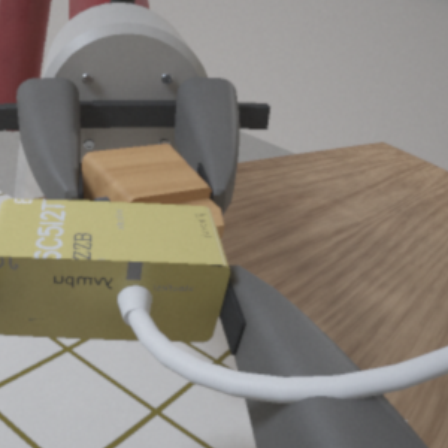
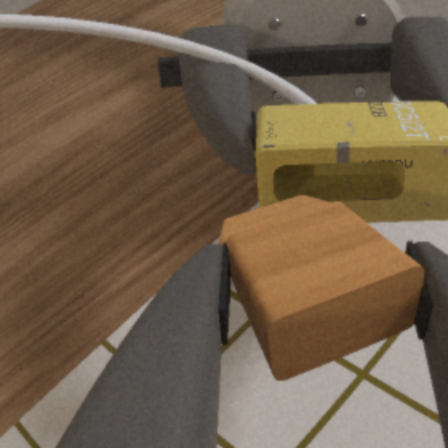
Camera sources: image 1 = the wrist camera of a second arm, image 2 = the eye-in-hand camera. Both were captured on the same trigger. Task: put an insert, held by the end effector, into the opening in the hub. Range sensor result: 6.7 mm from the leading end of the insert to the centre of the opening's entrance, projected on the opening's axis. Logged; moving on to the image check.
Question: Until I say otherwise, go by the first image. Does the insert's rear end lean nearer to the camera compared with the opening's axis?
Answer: yes
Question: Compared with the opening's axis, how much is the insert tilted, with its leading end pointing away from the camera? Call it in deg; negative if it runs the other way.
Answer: 6
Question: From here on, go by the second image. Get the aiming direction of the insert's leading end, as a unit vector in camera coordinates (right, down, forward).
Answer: [-0.39, -0.55, 0.74]
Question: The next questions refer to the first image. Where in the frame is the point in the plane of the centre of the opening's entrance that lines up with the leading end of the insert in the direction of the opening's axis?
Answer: (196, 252)
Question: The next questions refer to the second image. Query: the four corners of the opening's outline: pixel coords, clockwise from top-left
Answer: (272, 165), (406, 161), (402, 198), (274, 203)
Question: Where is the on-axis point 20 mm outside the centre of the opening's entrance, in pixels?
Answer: (348, 229)
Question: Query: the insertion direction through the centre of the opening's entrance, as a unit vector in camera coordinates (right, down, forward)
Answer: [0.01, -0.62, 0.79]
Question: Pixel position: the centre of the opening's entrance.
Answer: (339, 182)
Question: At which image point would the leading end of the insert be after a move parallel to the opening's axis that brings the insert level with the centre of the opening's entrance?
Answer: (266, 200)
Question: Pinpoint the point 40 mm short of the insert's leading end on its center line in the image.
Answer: (345, 319)
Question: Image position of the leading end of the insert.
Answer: (265, 215)
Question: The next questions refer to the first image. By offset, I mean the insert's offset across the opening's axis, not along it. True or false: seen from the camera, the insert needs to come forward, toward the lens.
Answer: True
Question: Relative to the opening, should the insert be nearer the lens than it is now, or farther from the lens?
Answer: Nearer
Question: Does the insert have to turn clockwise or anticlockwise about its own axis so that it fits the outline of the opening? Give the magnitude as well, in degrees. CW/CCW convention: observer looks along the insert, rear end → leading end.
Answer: clockwise, 2°
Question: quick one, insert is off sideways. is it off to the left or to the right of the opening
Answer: to the right
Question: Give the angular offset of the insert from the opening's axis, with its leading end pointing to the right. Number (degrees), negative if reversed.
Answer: 23
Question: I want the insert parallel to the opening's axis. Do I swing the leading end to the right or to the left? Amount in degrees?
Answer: left, 23°
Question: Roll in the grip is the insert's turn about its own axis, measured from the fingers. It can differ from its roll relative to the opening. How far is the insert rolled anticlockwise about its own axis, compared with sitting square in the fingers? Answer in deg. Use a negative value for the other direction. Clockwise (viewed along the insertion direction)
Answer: 5
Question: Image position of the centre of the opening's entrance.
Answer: (129, 236)
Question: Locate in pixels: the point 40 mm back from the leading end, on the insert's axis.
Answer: (129, 173)
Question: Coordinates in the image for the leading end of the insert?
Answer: (192, 238)
